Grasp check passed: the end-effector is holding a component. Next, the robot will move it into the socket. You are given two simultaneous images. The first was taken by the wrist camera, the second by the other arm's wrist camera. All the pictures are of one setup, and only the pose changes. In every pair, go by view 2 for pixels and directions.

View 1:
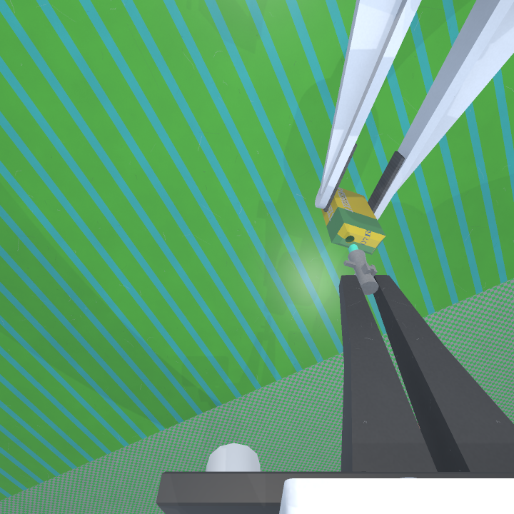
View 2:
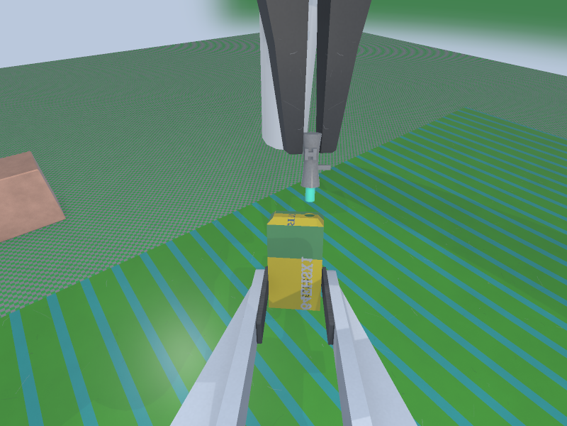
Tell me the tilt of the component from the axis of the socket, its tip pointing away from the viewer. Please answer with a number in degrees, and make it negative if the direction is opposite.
0
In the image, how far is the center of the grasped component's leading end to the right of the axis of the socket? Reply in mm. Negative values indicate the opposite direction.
0.0
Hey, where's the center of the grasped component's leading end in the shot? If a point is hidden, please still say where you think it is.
(309, 200)
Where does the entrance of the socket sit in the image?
(309, 214)
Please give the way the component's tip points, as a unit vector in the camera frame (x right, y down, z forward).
[0.00, 0.93, 0.36]
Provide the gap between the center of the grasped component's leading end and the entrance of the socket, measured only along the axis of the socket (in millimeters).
6.2 mm

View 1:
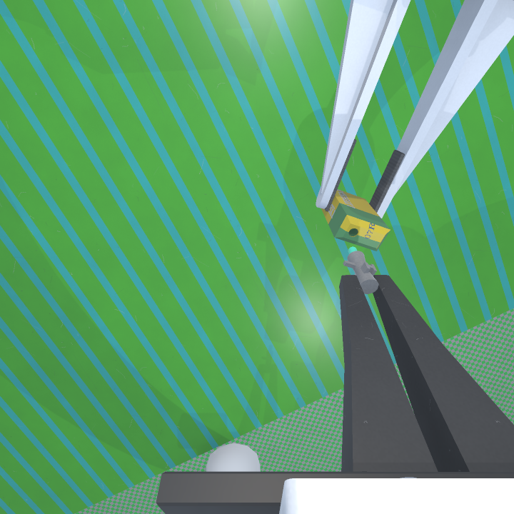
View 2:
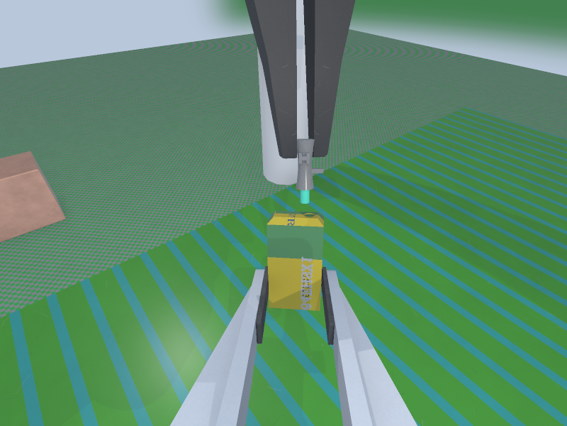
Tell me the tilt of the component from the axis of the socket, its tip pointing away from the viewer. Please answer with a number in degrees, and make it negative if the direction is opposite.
-3
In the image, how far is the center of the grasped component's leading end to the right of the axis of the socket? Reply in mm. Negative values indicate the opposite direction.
-2.1
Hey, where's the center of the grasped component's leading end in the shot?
(304, 202)
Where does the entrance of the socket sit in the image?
(309, 214)
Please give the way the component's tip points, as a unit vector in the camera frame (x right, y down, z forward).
[0.01, 0.95, 0.31]
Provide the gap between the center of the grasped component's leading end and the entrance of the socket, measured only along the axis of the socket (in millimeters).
2.9 mm

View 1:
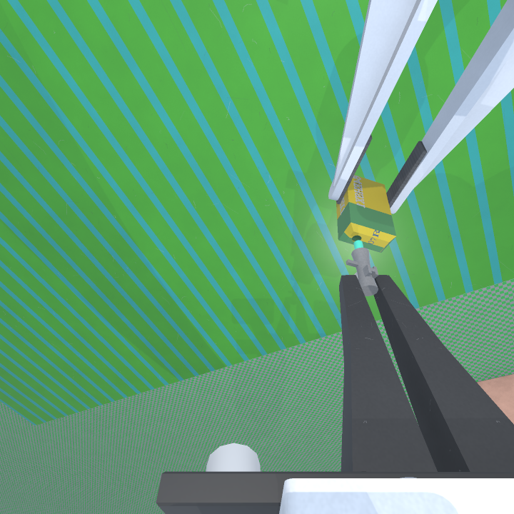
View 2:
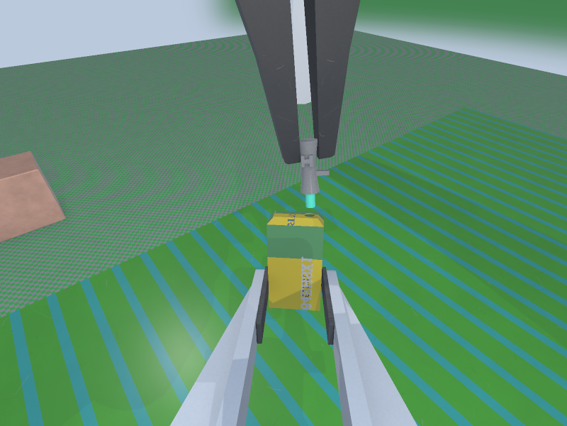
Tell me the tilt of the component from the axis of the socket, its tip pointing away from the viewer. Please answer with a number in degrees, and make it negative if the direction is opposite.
1
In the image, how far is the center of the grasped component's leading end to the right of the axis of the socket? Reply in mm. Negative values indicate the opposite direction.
0.4
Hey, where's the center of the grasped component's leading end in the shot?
(310, 206)
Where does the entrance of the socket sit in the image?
(309, 214)
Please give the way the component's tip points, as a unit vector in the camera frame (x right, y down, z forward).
[0.07, 0.92, 0.38]
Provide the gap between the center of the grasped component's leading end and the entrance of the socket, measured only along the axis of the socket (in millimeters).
4.2 mm

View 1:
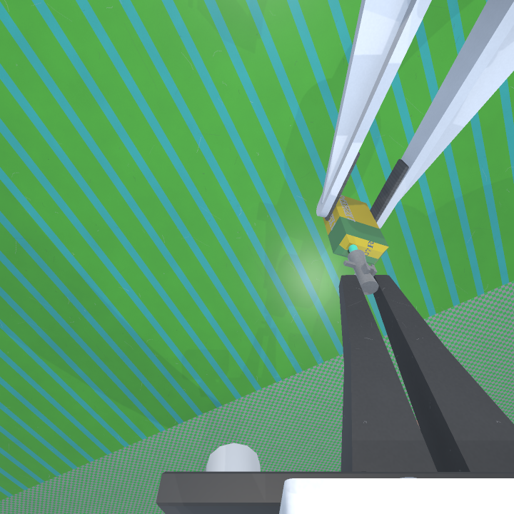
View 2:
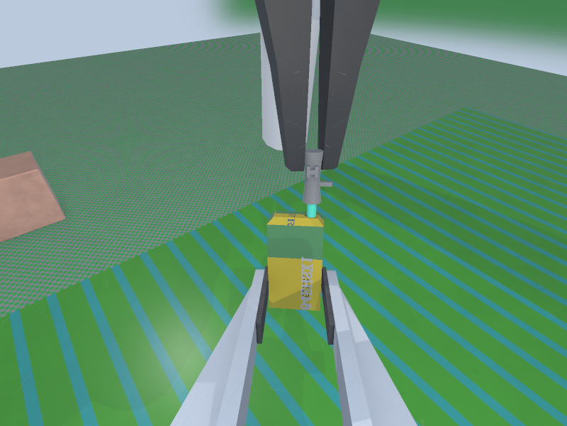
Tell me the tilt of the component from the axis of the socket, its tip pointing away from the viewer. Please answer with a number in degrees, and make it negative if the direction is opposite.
1
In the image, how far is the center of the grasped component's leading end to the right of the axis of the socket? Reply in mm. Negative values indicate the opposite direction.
0.8
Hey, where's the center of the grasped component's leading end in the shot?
(311, 216)
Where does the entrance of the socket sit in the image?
(309, 214)
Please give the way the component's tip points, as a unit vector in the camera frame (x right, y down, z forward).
[0.00, 0.92, 0.39]
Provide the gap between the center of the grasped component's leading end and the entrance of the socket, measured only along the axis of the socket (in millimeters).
0.2 mm

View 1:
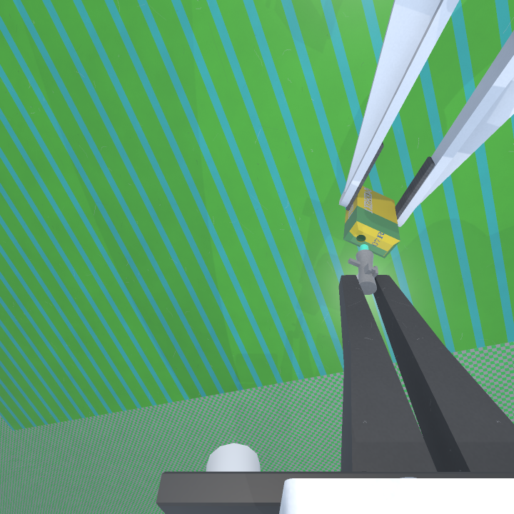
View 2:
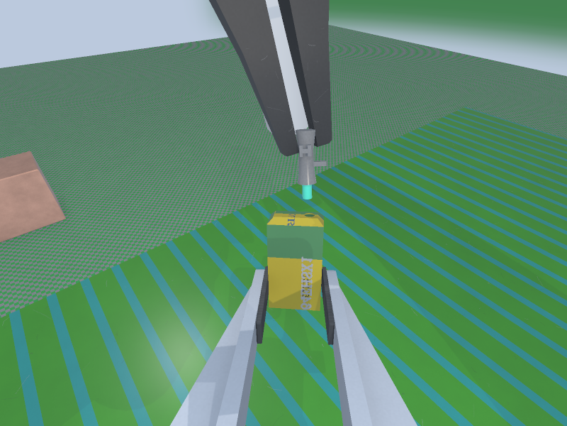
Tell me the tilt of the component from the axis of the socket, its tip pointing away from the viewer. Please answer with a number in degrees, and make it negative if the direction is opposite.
0
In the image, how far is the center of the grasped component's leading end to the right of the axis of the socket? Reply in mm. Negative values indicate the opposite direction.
-1.1
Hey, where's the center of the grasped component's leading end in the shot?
(307, 198)
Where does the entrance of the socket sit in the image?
(309, 214)
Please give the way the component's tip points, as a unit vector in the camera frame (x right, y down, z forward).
[0.05, 0.93, 0.36]
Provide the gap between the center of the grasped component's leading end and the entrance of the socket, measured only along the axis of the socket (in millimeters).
7.6 mm

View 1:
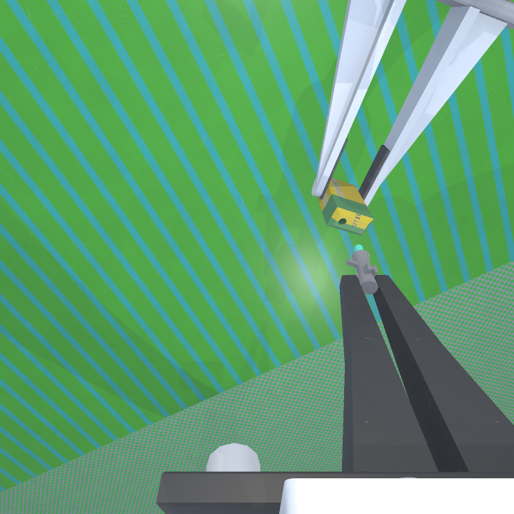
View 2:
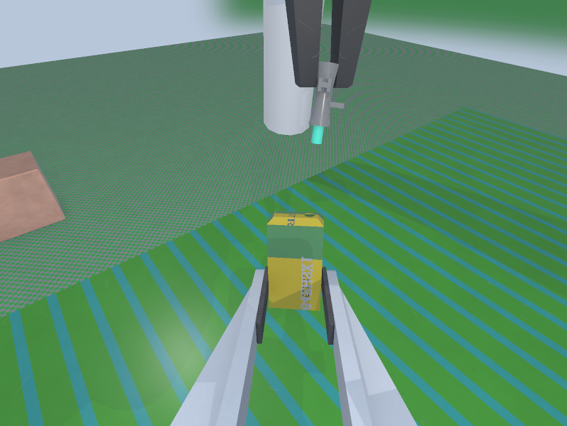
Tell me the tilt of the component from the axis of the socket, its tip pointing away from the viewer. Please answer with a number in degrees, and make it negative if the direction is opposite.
-2
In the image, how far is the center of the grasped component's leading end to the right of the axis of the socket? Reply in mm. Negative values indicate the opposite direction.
1.8
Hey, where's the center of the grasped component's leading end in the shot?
(316, 143)
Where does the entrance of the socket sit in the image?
(309, 214)
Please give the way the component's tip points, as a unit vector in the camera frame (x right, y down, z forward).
[-0.12, 0.93, 0.34]
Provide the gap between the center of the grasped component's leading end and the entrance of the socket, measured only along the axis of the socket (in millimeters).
29.9 mm
